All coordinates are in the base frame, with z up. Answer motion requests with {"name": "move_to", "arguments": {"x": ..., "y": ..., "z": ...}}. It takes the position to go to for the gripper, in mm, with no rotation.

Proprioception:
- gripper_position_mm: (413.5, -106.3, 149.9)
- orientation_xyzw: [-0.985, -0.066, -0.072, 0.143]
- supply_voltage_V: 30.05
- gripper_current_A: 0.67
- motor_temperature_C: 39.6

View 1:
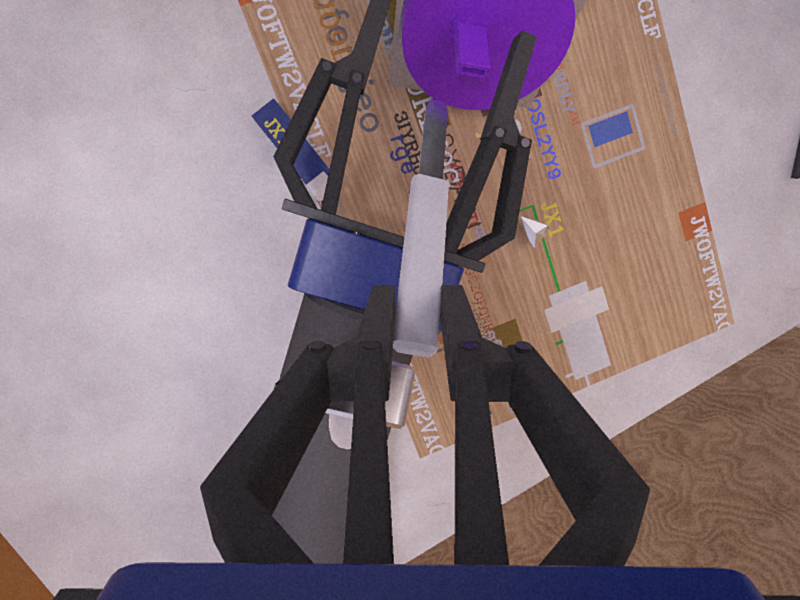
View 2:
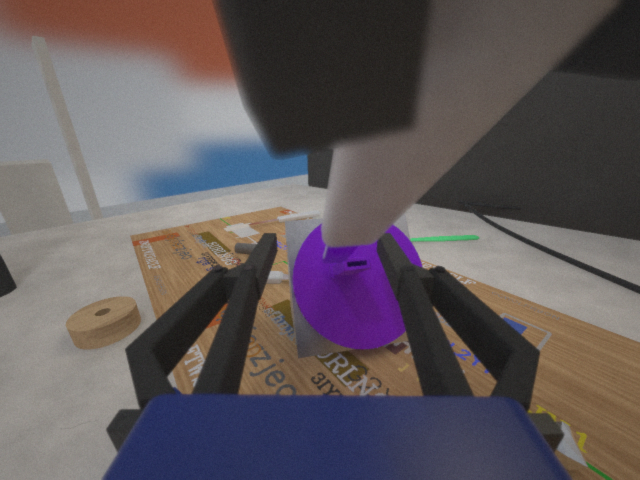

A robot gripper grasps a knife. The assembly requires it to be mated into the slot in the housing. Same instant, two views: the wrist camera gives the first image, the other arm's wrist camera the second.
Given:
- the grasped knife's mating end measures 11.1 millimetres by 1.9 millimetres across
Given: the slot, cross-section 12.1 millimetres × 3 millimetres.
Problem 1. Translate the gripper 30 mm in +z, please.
{"name": "move_to", "arguments": {"x": 413.5, "y": -106.3, "z": 179.9}}
